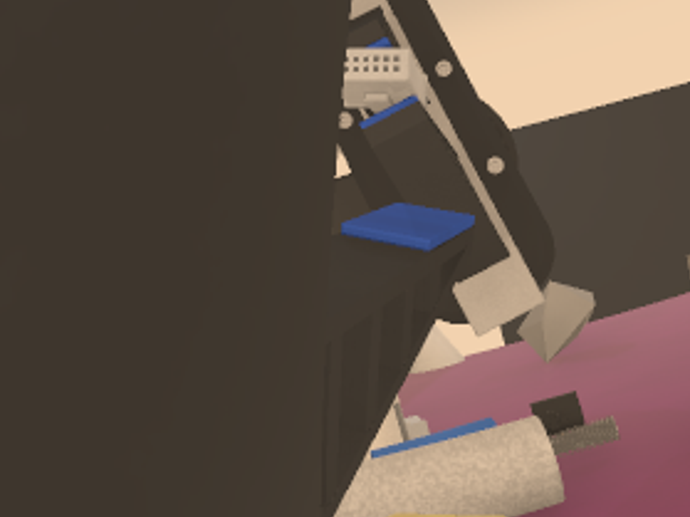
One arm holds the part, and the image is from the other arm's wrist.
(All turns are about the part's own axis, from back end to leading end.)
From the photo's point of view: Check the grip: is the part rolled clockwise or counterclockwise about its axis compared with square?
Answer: Clockwise

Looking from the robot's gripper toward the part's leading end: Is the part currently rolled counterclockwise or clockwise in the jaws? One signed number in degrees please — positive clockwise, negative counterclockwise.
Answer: -28

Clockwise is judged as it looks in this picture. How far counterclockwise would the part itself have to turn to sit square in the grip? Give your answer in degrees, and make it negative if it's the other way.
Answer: 28

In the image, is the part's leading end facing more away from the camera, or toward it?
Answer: Toward

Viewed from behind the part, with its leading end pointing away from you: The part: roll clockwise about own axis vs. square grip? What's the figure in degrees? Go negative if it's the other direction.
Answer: -28
